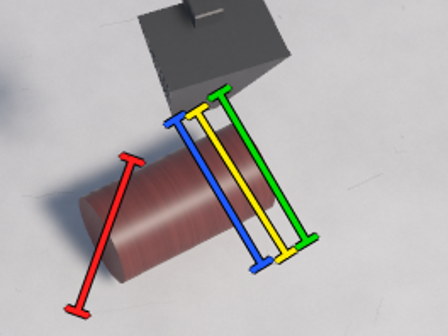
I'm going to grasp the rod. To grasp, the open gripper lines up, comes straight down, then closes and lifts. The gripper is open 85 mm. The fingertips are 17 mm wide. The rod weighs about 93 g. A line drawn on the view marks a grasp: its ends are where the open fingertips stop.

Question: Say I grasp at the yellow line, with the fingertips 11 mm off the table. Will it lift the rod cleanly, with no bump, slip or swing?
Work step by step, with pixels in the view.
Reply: Open fingertips: [196, 111] and [286, 254]
Way in: clear.
The fingers overlap it by 31 mm from their tips.
Width at the pads: 41 mm
Once gripped, the pads press on it head-on.
Weight: about 93 g
Center of mass: [176, 203], 35 mm horizontally from the middle of where it's gripped
The pads can hold that.
Answer: Yes.
